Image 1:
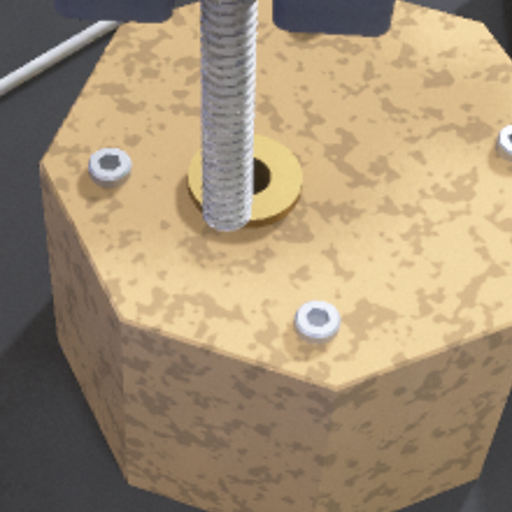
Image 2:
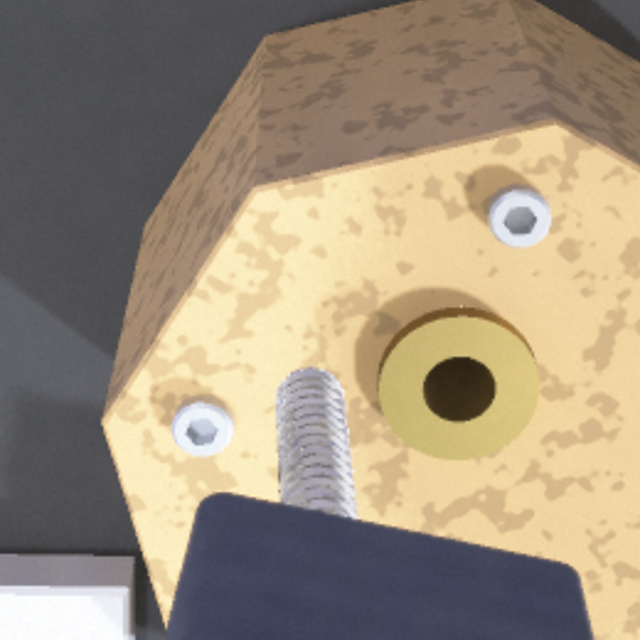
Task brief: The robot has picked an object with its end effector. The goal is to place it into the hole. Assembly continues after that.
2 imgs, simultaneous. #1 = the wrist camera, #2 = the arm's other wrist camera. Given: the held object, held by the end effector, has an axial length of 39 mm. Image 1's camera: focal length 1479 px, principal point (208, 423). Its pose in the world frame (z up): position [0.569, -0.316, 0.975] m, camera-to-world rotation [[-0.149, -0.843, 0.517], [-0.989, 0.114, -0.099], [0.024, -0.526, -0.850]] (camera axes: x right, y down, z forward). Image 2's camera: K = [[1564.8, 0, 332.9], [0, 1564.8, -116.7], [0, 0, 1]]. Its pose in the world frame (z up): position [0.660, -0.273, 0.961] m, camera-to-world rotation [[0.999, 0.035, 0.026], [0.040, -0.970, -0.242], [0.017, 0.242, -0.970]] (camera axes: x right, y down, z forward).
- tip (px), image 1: (226, 214)
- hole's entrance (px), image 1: (245, 175)
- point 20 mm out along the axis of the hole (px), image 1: (254, 37)
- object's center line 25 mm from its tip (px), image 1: (228, 16)
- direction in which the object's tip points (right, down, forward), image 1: [0.00, 0.56, 0.83]
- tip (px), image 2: (309, 396)
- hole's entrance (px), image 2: (459, 389)
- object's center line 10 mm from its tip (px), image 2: (315, 479)
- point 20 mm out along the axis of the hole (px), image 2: (488, 562)
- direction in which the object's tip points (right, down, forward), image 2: [-0.06, -0.22, 0.97]
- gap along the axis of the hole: 8.1 mm
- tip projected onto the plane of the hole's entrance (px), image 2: (309, 336)
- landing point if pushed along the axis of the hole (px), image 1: (224, 264)
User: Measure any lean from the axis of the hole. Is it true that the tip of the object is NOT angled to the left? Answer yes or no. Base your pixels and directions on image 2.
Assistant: no
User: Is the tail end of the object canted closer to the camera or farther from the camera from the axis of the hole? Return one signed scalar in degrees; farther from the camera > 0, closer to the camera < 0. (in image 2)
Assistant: -1
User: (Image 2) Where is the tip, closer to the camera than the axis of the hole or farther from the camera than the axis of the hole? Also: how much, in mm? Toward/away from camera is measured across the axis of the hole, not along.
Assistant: closer, 5.6 mm
